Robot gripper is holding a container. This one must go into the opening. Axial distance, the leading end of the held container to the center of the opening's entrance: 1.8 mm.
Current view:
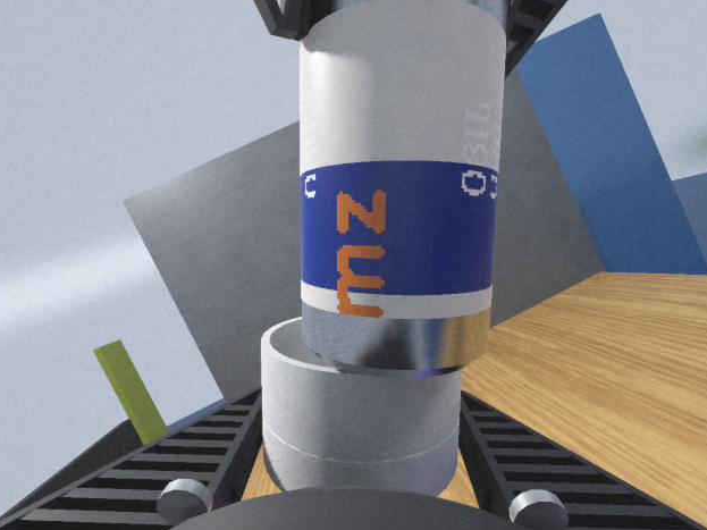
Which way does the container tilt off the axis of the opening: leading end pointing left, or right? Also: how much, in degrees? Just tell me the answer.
0°
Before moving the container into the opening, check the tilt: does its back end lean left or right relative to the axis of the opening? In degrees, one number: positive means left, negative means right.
0
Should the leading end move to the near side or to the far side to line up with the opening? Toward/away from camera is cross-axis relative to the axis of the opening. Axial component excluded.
far side
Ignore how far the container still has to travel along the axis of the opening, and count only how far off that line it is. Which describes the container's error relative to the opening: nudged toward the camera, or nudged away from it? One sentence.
It's nudged toward the camera.
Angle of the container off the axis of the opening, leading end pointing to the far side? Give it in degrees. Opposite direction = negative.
0
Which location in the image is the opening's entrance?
(361,334)
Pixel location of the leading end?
(392,345)
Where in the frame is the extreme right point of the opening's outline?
(452,337)
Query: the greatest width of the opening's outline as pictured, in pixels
184
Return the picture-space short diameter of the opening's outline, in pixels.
56
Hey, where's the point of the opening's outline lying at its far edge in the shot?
(364,313)
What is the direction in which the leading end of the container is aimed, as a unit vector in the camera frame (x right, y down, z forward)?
[-0.01, 0.99, 0.12]
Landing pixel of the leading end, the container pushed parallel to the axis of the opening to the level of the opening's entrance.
(391,355)
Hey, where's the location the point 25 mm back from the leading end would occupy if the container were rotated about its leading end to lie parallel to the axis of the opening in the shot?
(395,201)
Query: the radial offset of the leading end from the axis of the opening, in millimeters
13
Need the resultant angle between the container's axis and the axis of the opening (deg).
0
